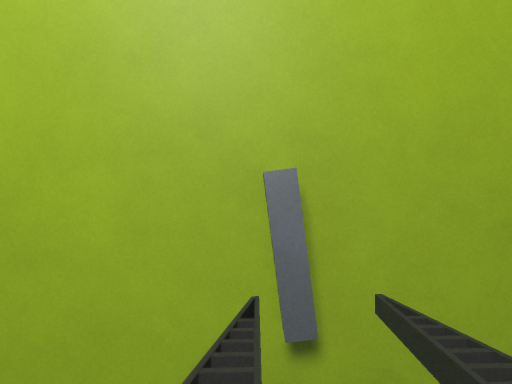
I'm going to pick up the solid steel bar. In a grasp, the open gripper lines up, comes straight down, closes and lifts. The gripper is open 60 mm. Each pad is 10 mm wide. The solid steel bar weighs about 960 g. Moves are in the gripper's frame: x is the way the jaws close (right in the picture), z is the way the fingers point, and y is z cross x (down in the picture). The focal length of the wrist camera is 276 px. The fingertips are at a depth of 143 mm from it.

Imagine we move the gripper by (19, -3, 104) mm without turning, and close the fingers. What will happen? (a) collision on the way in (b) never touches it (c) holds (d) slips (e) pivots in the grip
a
